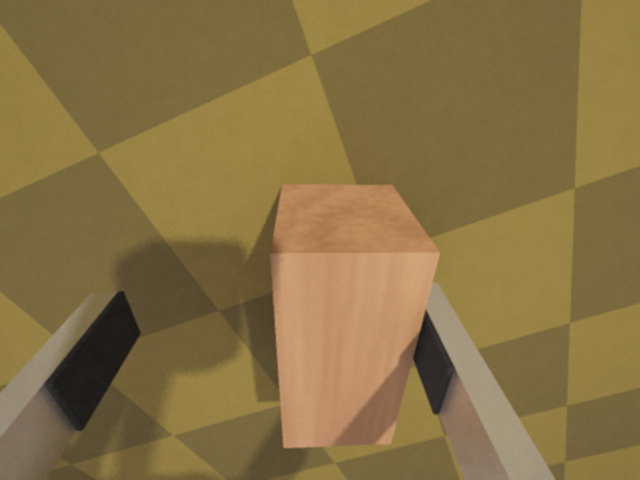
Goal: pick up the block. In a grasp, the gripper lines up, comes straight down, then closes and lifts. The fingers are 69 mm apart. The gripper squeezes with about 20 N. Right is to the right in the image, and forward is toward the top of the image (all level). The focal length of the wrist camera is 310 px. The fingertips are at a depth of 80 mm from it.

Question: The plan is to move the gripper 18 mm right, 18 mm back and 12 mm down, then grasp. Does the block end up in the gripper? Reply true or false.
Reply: true
